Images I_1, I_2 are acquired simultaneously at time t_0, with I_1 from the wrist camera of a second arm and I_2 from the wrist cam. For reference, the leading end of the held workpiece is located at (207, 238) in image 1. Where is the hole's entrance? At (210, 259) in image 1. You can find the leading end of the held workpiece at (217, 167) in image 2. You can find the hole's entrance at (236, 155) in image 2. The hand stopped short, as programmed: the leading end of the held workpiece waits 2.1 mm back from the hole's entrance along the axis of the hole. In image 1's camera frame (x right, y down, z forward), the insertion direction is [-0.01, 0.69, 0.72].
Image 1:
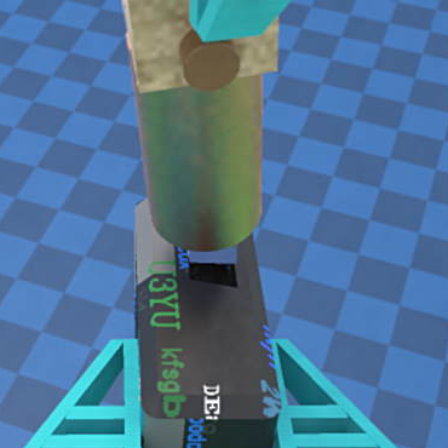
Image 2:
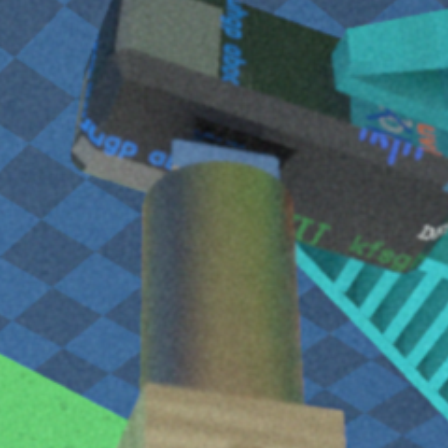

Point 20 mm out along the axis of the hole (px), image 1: (224, 128)
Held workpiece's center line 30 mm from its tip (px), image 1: (194, 41)
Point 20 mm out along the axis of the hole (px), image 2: (228, 295)
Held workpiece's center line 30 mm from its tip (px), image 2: (222, 424)
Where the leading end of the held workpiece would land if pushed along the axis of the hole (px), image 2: (217, 154)
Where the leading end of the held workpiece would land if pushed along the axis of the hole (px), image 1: (206, 250)
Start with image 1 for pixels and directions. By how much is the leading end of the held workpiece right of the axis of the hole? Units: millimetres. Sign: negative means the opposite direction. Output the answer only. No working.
-0.8
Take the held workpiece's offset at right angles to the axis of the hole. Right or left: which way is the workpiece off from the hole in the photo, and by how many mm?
Left, 0.8 mm
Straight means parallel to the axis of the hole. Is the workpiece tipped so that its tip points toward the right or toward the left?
Its tip points toward the right.
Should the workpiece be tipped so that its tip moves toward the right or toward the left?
Its tip should move toward the left.
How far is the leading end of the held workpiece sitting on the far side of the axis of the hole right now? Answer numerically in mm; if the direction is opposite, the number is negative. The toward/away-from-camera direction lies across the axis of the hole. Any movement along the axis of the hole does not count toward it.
1.7
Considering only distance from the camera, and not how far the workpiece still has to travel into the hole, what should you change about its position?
Move it closer to the camera
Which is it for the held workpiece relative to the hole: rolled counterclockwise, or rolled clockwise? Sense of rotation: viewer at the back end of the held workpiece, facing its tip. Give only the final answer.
Counterclockwise
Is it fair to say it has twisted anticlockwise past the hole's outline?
Yes
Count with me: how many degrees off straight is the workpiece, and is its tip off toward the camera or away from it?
7 degrees, away from the camera.
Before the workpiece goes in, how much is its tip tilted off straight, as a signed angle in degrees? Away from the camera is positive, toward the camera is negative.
+7°
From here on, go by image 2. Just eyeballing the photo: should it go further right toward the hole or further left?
It should go further right.
